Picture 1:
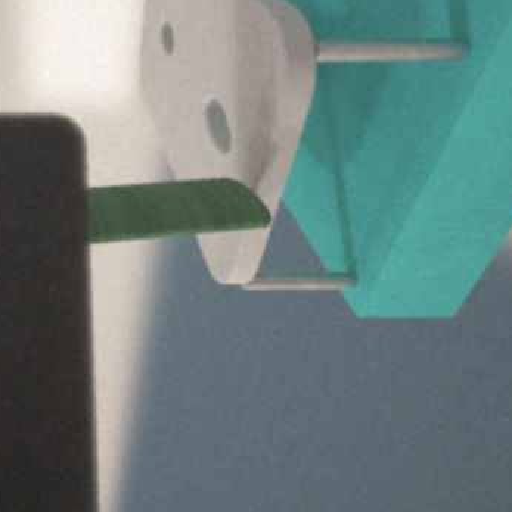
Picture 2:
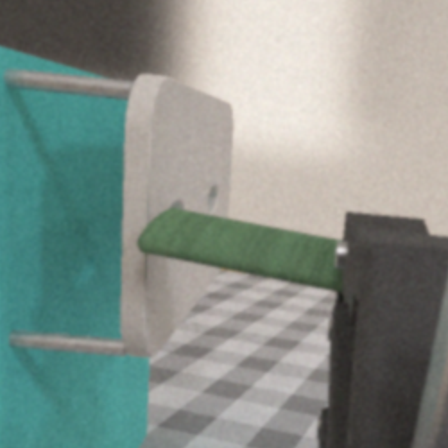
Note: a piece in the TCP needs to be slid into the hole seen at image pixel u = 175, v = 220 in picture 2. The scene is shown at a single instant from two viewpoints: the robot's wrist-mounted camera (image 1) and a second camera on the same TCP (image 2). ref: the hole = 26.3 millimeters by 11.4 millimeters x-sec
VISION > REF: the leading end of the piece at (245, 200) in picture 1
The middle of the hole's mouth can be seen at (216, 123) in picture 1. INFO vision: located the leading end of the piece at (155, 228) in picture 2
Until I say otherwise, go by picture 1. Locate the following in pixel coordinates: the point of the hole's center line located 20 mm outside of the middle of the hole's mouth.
(150, 123)

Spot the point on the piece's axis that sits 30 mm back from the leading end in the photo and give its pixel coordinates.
(131, 210)

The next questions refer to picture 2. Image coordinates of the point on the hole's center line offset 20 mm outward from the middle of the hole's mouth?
(237, 225)

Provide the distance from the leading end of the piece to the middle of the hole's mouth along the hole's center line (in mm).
2.4 mm

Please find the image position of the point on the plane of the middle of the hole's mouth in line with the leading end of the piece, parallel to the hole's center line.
(147, 227)

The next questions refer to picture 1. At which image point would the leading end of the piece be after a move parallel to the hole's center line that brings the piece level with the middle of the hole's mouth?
(254, 200)

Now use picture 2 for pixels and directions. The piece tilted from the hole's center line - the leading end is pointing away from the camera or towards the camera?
away

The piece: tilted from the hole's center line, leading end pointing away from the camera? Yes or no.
yes

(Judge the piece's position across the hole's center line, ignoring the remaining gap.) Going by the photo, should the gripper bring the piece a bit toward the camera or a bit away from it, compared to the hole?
A bit away from the camera, 34.7 mm.

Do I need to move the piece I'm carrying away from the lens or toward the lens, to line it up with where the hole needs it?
I need to move it away from the lens.

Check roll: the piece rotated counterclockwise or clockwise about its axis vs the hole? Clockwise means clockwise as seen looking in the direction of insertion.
counterclockwise

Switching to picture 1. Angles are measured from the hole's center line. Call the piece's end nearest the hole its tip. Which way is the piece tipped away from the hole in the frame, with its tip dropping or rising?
rising

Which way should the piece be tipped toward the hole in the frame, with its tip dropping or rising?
dropping

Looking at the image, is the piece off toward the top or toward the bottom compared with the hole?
It's off toward the bottom of the image.

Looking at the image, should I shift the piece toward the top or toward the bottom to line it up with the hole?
Shift it toward the top of the image.

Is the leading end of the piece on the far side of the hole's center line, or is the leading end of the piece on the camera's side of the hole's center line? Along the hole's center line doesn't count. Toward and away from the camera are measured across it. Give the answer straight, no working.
camera's side

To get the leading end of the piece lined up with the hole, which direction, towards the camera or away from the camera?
away
